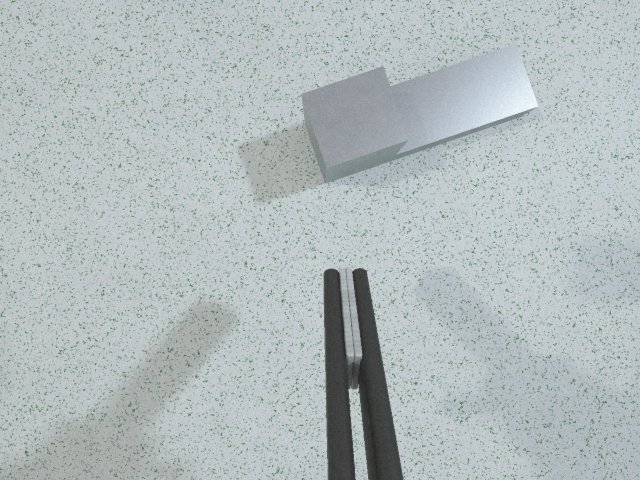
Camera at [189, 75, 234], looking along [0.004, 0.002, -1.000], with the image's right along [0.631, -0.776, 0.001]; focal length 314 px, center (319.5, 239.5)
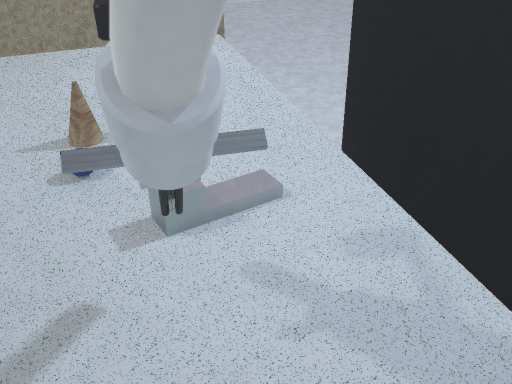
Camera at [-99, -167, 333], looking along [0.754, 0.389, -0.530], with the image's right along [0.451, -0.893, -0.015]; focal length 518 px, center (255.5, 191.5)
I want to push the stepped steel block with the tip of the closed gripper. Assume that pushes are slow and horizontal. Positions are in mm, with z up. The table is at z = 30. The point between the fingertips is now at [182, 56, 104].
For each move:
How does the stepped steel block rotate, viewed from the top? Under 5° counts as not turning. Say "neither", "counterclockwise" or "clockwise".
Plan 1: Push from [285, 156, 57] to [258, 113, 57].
counterclockwise
